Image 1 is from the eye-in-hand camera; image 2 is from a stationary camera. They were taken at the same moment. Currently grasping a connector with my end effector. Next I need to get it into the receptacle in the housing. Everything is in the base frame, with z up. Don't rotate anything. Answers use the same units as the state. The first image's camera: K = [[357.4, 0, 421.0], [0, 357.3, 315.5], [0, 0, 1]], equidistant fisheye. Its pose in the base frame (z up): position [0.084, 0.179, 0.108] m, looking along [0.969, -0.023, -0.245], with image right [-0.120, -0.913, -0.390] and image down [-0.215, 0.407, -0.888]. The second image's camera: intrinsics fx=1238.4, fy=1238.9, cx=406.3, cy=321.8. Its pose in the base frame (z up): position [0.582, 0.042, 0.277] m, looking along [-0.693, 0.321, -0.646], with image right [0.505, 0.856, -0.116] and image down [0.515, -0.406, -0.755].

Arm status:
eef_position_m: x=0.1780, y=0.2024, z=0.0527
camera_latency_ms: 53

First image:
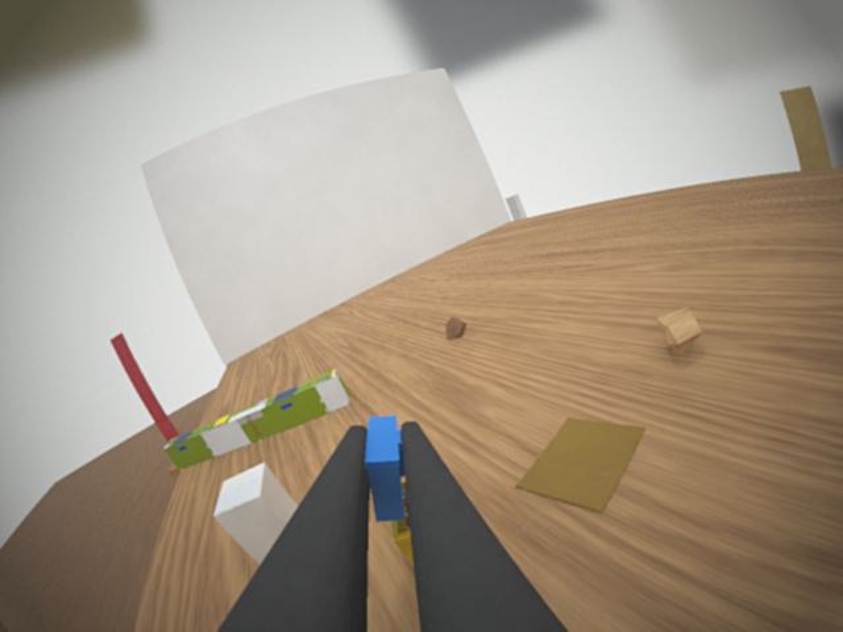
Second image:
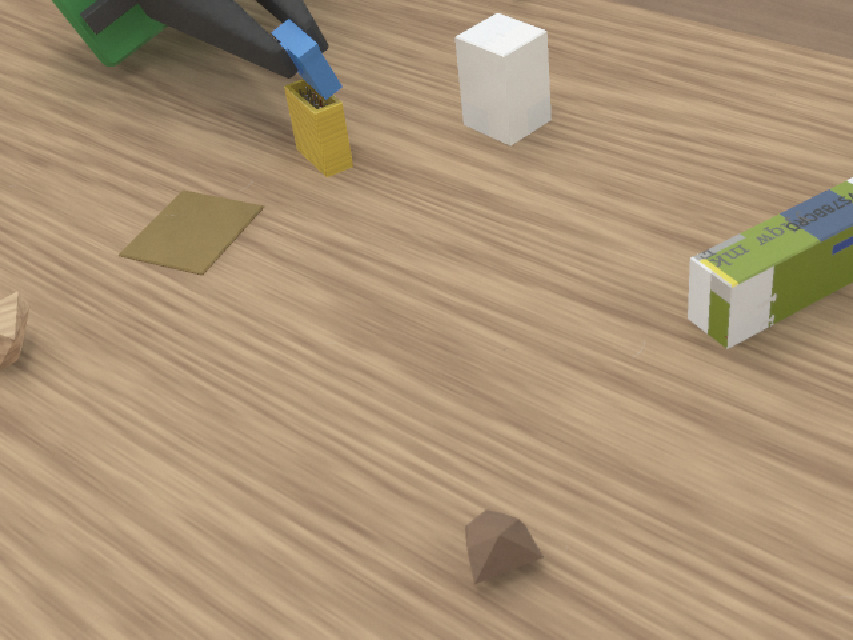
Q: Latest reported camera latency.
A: 53 ms
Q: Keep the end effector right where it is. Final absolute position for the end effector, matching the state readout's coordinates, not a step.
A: x=0.1780, y=0.2024, z=0.0527
